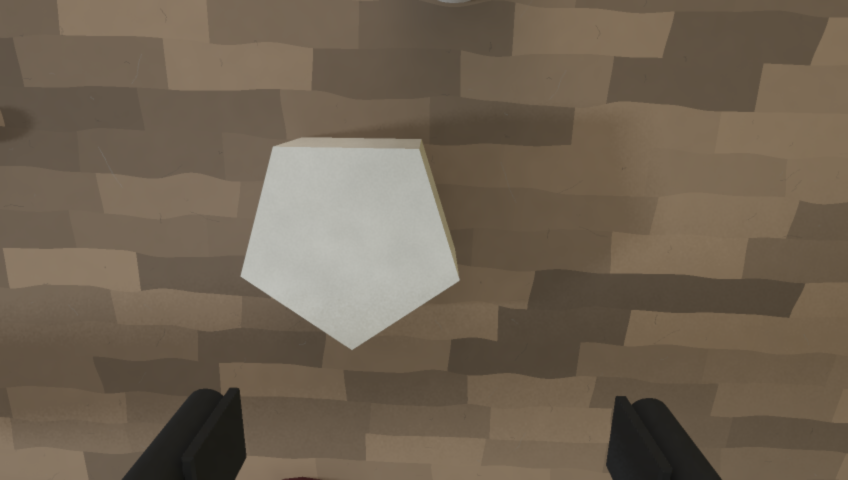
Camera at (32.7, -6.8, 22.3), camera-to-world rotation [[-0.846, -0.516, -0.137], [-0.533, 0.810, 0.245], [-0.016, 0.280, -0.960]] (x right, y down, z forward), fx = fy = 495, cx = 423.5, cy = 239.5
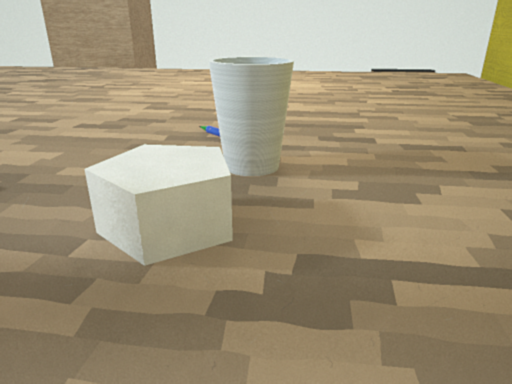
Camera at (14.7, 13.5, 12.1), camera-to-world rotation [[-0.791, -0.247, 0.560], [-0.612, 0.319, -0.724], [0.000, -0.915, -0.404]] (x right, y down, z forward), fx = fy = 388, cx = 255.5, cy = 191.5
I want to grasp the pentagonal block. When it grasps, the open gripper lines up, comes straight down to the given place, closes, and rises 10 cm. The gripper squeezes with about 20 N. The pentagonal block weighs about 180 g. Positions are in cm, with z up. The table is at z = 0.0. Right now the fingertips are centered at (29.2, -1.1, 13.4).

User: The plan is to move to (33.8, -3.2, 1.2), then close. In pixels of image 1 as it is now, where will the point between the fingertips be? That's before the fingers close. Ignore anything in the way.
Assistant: (363, 155)

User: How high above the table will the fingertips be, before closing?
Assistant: 1.2 cm

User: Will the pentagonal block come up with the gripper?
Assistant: Yes.
